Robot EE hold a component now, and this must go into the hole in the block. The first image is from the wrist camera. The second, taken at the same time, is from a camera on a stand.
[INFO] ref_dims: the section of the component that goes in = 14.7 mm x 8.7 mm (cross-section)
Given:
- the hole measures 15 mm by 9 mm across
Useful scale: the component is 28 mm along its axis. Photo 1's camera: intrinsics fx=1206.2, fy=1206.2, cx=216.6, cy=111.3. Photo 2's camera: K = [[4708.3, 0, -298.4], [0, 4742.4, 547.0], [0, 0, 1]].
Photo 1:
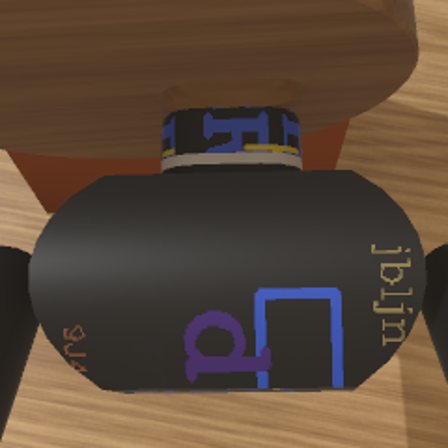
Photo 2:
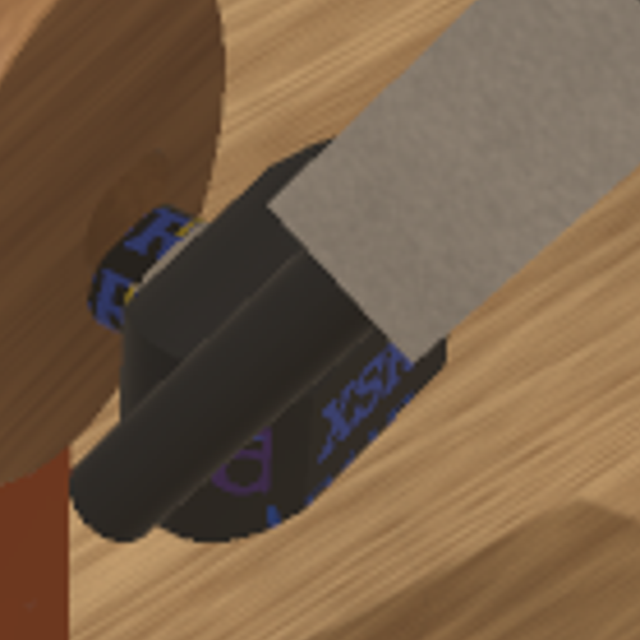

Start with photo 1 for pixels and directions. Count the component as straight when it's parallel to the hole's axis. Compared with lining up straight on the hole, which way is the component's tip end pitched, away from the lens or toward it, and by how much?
Toward the lens, 3°

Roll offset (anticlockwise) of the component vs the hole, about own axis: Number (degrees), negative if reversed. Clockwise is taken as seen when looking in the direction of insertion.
4

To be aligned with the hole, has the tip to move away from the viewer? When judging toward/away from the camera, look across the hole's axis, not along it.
no

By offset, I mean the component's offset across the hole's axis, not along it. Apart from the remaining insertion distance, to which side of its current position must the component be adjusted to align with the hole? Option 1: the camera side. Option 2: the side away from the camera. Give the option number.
1

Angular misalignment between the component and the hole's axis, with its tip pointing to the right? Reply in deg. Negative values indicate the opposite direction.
3

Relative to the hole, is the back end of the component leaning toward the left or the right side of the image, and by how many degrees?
Toward the left side, 3 degrees
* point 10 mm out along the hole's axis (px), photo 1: [238, 189]
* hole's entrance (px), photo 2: [126, 210]
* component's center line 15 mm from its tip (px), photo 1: [232, 258]
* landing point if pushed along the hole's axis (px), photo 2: [124, 259]
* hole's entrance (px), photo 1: [232, 94]
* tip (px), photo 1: [230, 116]
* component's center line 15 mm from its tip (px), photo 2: [261, 324]
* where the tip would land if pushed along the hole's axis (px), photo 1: [230, 111]

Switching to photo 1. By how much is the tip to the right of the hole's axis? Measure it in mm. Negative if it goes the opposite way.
-0.3
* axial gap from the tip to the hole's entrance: 0.6 mm
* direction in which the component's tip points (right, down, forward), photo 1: [-0.01, -0.97, 0.25]
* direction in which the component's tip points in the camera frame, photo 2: [-0.78, -0.42, 0.46]
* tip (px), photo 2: [130, 261]
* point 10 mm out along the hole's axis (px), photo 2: [217, 244]

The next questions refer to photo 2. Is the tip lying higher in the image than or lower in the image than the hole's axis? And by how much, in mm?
lower, 4.4 mm

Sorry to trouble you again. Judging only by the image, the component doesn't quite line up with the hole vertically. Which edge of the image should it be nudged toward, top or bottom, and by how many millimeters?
Top, 4.4 mm
